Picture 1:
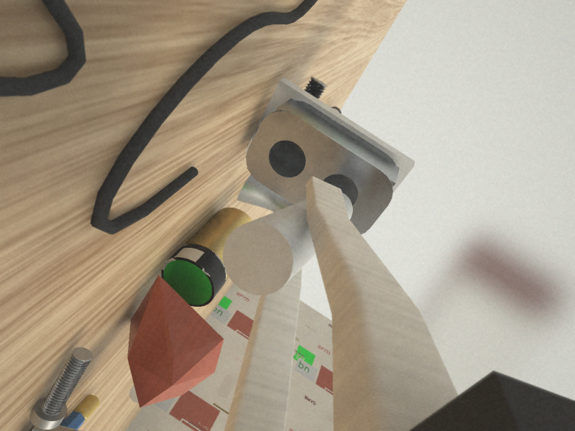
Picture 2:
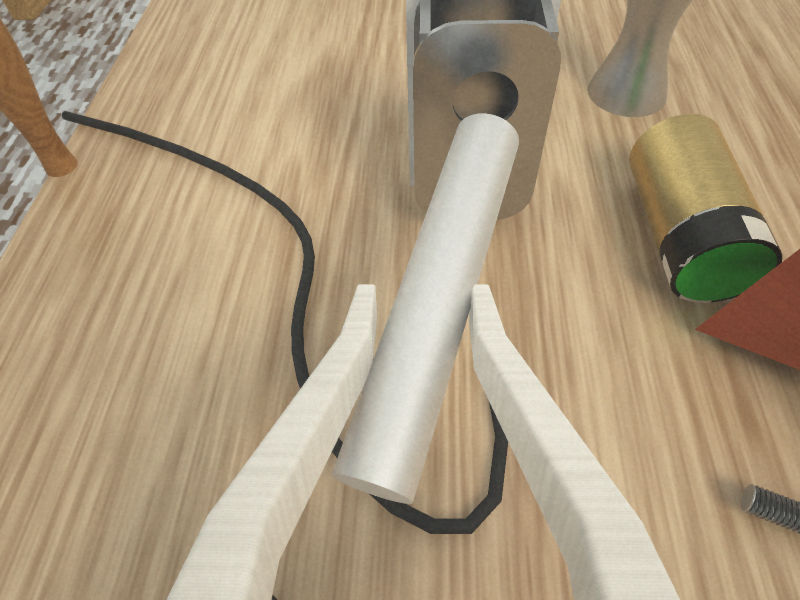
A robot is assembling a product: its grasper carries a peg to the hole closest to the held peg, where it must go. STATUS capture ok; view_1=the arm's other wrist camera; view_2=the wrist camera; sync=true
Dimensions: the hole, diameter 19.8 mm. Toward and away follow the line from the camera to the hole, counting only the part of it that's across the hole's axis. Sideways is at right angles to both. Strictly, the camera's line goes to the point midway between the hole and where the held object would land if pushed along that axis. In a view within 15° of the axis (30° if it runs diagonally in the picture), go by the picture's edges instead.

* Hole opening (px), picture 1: [338, 192]
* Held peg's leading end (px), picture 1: [333, 209]
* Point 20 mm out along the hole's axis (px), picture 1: [329, 209]
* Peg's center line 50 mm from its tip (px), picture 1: [307, 226]
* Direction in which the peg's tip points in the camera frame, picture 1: [0.28, -0.14, 0.95]
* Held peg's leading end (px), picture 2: [487, 138]
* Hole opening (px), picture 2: [485, 101]
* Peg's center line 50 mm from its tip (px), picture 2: [438, 288]
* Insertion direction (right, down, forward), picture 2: [0.02, -0.82, 0.58]
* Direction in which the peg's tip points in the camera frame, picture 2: [0.30, -0.86, 0.42]
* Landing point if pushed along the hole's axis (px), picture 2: [483, 96]
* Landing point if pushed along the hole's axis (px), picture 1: [341, 193]
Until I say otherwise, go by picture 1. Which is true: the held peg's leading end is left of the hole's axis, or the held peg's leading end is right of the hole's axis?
Right
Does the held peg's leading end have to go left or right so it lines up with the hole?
Left
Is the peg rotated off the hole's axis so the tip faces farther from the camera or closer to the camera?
Farther
